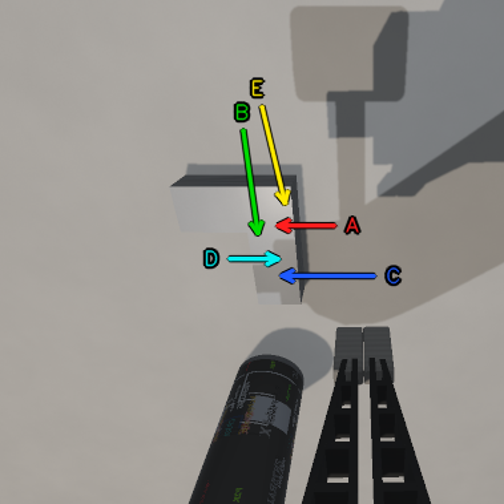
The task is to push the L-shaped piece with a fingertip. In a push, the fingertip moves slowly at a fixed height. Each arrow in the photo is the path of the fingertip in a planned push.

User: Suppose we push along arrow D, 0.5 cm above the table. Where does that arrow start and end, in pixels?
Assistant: From (229, 258) to (277, 258)

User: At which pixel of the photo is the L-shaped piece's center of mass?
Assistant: (257, 230)

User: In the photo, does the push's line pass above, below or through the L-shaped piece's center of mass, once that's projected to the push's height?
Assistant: Below it

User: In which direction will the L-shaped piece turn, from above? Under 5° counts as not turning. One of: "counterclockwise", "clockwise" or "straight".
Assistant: counterclockwise
